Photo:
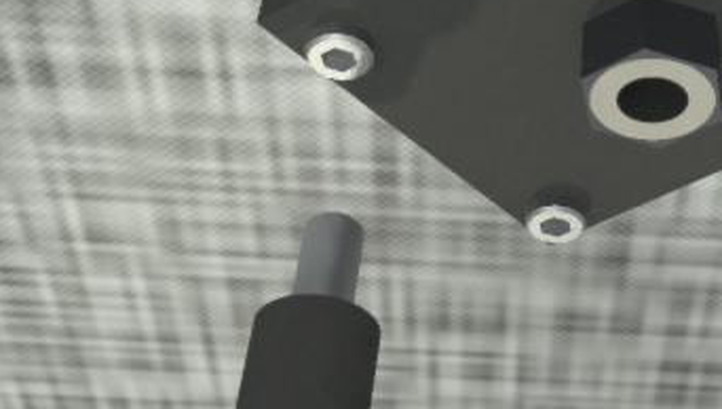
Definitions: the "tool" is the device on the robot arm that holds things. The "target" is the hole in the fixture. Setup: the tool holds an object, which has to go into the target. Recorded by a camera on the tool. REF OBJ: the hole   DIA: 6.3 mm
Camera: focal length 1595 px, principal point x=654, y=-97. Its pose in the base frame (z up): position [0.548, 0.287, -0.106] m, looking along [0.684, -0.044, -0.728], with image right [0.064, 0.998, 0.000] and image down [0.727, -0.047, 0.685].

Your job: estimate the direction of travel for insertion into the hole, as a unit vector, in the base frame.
[0.00, 0.00, -1.00]
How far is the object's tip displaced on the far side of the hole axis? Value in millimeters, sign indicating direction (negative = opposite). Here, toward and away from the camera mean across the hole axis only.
+19.2
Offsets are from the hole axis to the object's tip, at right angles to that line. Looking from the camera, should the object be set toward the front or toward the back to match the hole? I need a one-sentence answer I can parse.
It should be set toward the front.
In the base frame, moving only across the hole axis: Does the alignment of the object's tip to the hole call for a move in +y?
Yes
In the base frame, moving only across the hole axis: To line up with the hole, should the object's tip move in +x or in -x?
-x
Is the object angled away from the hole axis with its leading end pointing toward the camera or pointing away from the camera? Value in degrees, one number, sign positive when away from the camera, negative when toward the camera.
0
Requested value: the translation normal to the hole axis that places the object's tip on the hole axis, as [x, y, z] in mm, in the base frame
[-13.7, 30.1, 0.0]
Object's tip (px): x=335, y=224
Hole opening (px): x=652, y=100
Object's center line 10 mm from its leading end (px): x=319, y=319
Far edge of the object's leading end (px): x=336, y=236
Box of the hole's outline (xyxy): [616, 76, 688, 122]
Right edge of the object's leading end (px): x=356, y=225
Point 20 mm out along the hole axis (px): x=652, y=301
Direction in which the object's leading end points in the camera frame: [0.00, -0.69, 0.73]
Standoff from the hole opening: 1.8 mm
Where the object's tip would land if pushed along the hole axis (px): x=338, y=208
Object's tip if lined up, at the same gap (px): x=652, y=116
